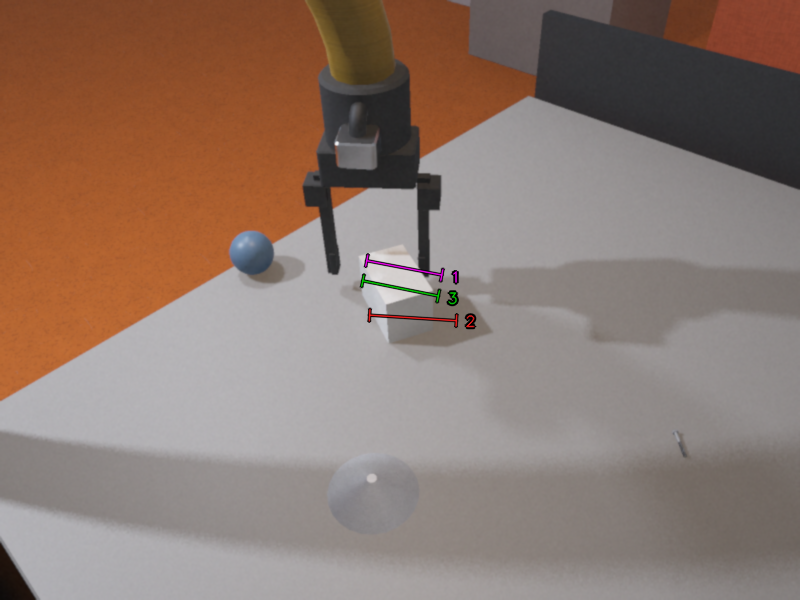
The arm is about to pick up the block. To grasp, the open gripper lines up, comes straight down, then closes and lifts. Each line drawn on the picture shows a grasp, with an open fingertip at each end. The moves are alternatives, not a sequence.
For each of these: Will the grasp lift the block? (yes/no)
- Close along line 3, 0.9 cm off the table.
no
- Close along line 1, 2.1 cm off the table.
no
